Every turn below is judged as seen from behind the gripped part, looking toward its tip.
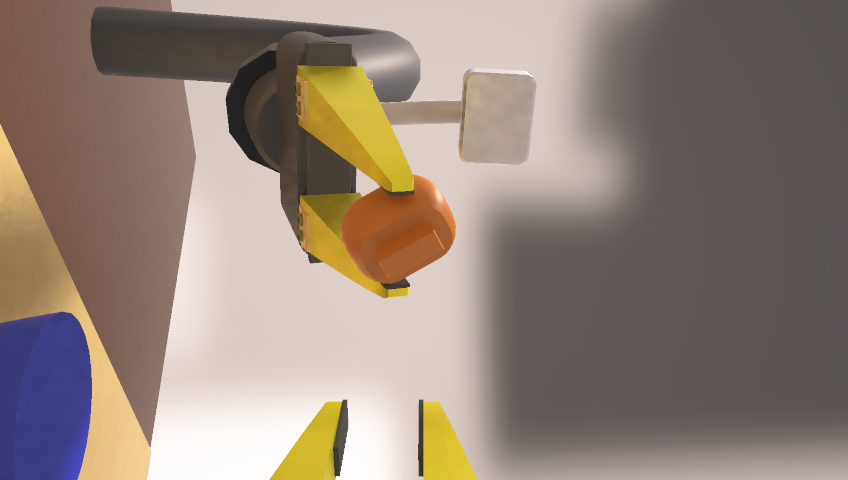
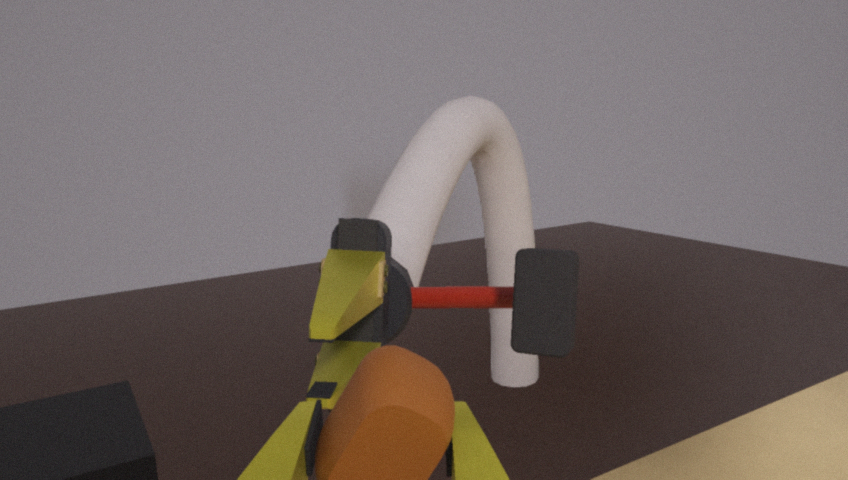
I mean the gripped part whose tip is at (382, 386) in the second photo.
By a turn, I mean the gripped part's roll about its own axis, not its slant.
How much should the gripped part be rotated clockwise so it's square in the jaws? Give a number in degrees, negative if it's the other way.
-30.2
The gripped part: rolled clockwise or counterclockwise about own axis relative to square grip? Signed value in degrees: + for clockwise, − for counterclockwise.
30.2
